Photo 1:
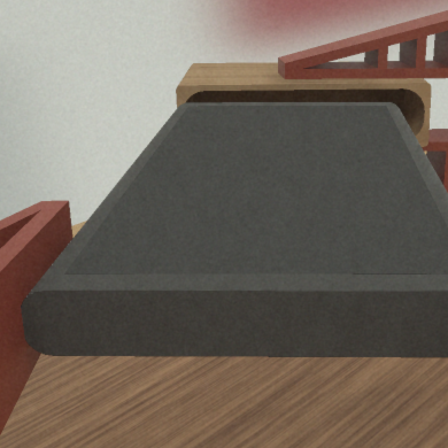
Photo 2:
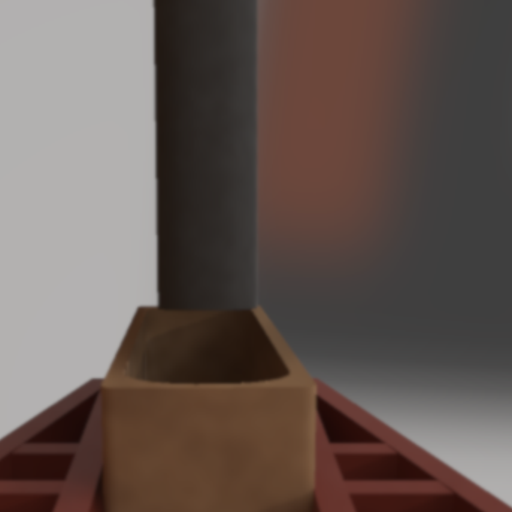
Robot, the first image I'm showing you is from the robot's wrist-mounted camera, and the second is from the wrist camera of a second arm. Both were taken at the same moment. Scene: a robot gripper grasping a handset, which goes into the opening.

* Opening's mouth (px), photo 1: (304, 116)
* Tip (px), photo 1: (287, 119)
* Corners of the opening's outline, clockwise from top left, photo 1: (182, 91), (425, 88), (422, 141), (184, 144)
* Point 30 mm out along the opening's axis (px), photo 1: (309, 141)
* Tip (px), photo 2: (202, 296)
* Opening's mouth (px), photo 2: (202, 334)
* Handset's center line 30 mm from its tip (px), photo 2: (201, 20)
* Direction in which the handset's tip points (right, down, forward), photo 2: [0.01, 0.99, 0.15]
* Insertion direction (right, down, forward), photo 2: [0.00, 0.98, 0.20]
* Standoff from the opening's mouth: 3.8 mm
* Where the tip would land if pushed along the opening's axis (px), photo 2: (202, 330)
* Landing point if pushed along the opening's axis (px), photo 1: (287, 116)

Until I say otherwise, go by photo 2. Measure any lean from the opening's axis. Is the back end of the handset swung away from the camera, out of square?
Yes

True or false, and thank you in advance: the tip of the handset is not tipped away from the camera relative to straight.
True

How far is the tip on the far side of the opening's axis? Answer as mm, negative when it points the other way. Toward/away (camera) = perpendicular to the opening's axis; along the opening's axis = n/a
+4.5

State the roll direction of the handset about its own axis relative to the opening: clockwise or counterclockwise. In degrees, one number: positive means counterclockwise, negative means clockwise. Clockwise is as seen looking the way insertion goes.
0

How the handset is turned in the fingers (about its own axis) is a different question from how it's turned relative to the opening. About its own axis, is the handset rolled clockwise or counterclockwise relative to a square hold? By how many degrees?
0 deg
